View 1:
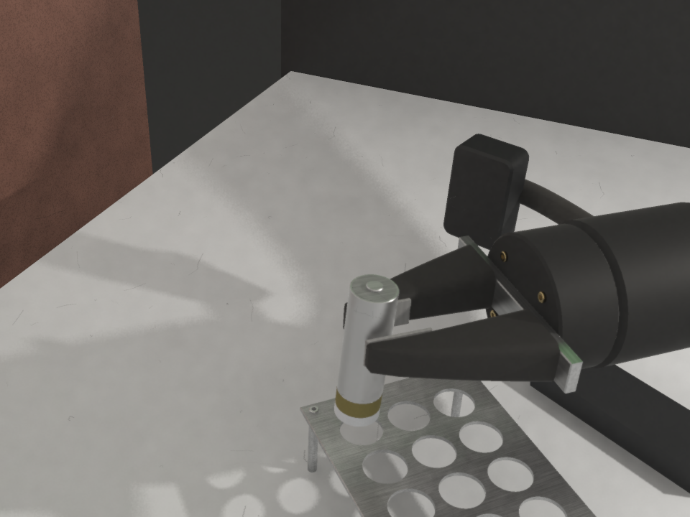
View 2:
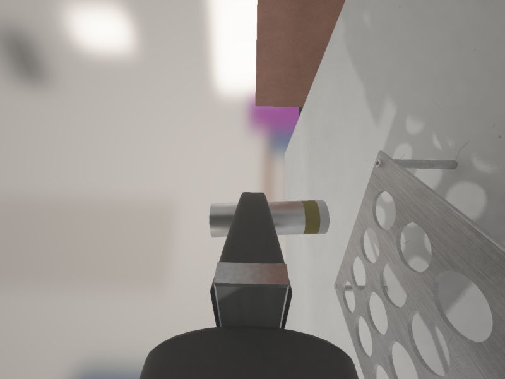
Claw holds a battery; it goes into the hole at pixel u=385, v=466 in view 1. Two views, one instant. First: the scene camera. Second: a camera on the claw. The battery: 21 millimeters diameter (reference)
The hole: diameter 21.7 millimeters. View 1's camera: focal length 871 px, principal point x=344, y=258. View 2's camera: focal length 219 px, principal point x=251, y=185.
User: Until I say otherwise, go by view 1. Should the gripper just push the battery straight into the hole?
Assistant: No. Tilt the battery's rear end 3° left, pivoting on its tip. Move the battery 15 mm right and 6 mm toward the camera. Then guide it straight in.
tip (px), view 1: x=356, y=411
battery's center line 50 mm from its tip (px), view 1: x=369, y=325
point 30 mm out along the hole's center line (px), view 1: x=389, y=419
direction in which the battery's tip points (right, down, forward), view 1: [-0.10, 0.83, 0.54]
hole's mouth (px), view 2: x=369, y=244
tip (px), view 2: x=323, y=216
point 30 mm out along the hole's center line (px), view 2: x=320, y=243
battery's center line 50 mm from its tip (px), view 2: x=244, y=219
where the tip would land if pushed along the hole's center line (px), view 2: x=367, y=217
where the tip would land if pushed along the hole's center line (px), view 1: x=353, y=453
